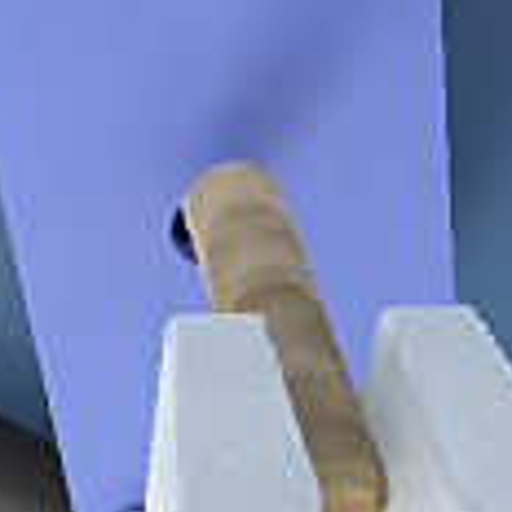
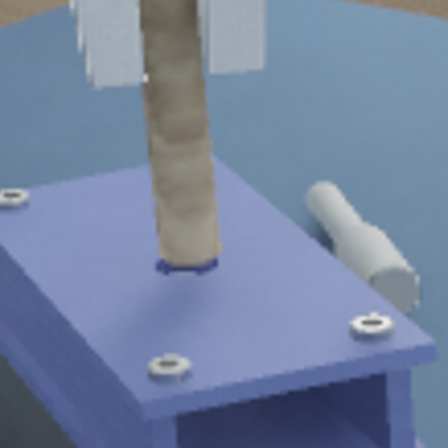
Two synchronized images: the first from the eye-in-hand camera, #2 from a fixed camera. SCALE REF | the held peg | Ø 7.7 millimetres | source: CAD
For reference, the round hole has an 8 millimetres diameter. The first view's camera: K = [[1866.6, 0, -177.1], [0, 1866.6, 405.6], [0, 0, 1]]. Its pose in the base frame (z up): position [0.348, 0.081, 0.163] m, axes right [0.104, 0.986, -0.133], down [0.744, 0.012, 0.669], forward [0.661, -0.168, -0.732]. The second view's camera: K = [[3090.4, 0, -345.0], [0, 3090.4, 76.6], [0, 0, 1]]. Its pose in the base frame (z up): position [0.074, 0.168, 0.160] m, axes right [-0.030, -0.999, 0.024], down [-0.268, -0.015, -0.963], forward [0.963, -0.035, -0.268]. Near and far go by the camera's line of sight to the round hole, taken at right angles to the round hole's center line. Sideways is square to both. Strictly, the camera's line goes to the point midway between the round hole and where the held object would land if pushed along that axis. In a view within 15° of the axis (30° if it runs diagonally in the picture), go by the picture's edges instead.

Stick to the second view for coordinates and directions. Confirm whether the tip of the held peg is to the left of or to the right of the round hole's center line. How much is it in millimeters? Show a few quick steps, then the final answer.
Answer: Tip at (191, 260), round hole at (186, 264)
Gap along the axis ≈ 2.5 mm
Pushed straight in, it lands at (192, 278)
Its miss has a component of 5.1 px to the right
Scale that way ≈ 8.05 px/mm
Offset = 5.1 / 8.05 = 0.6 mm
So: right, 0.6 mm
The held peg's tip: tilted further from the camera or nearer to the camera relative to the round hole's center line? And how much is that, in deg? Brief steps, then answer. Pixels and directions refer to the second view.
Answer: If it were straight, the held peg would be seen about 69° from end-on
It's seen about 70° from end-on
Its tail end leans 70 - 69 = 1° further from the camera, so its tip points nearer to the camera
So: nearer, 1 degree
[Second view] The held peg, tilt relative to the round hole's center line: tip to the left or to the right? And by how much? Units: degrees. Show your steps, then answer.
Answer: Tip at (191, 260)
30 mm back along its center line: (167, 30)
If it were straight, that would be at (170, 32)
The difference has a component of 2.6 px to the left
At about 8.29 px/mm, that's 2.6 / 8.29 = 0.3 mm
Its tail end leans asin(0.3 / 30) = 1° that way, so its tip points to the right
So: right, 1 degree
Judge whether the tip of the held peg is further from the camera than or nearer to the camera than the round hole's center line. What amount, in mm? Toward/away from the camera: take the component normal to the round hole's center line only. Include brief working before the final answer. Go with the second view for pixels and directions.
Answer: The second view: tip at (191, 260), round hole at (186, 264)
The first view: tip at (228, 193), round hole at (218, 226)
Let g be the gap along the axis, d the offset away from the second view's camera, and s the offset to the right in the second view
s ≈ 0.6 mm
In the second view it looks 0.5 mm out along the axis: 0.93 g + 0.37 d = 0.5
In the first view it looks -2.3 mm out along the axis: 0.6 g + 0.72 d - 0.34 s = -2.3
Solving: g = 2.5 mm, d = -5.0 mm
So: nearer, 5.0 mm
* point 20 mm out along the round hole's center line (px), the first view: (267, 378)
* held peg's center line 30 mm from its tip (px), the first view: (313, 446)
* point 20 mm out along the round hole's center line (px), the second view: (172, 115)
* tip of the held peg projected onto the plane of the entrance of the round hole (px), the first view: (222, 176)
